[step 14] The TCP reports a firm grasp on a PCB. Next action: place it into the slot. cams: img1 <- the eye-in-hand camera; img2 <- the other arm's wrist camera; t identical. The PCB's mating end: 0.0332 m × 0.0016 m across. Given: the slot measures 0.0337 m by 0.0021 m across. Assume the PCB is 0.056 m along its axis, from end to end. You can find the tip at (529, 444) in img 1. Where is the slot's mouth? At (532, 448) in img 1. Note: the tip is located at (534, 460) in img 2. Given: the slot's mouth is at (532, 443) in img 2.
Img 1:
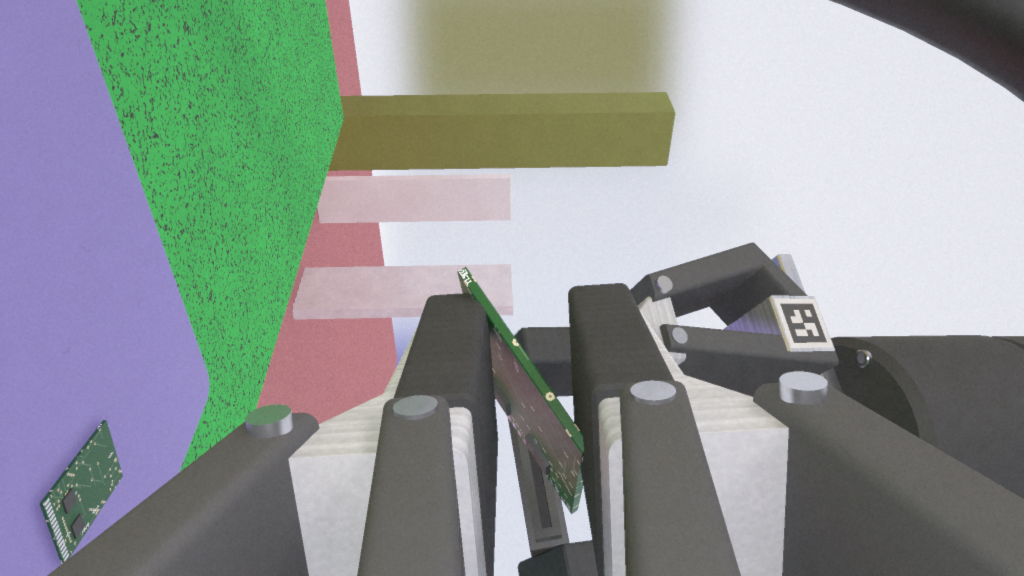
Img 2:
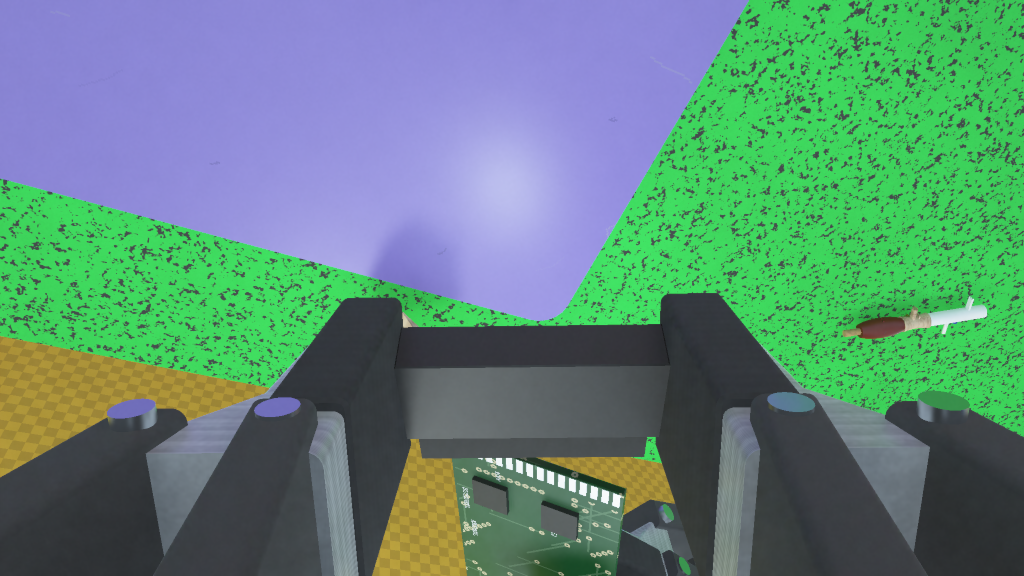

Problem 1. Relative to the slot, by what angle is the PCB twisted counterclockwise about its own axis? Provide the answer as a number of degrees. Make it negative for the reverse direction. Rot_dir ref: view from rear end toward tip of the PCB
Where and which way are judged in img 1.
+23

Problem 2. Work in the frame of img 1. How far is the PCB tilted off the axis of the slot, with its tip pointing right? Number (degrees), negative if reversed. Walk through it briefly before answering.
Tip at (529, 444)
50 mm back along its center line: (521, 367)
If it were straight, that would be at (521, 367)
The difference has a component of 0.0 px right
At about 6.62 px/mm, that's 0.0 / 6.62 = 0.0 mm
Its rear end leans asin(0.0 / 50) = 0° that way
Final answer: 0

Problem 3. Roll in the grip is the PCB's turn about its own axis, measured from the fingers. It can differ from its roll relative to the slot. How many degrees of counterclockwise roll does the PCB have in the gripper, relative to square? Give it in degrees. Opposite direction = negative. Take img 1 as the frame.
+30
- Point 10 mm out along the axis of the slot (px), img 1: (531, 437)
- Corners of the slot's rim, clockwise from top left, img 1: (515, 376), (524, 374), (552, 526), (542, 528)
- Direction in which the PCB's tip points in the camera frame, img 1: [0.05, 0.43, 0.90]
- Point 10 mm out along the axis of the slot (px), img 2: (533, 478)
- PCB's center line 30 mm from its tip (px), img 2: (535, 550)
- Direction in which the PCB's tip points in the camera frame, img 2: [-0.03, -0.76, -0.65]
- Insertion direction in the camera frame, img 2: [-0.03, -0.76, -0.65]
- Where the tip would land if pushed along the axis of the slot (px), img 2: (534, 441)
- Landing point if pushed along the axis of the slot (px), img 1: (530, 450)

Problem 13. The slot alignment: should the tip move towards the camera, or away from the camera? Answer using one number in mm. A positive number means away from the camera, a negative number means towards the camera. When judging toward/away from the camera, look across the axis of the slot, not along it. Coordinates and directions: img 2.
-0.6
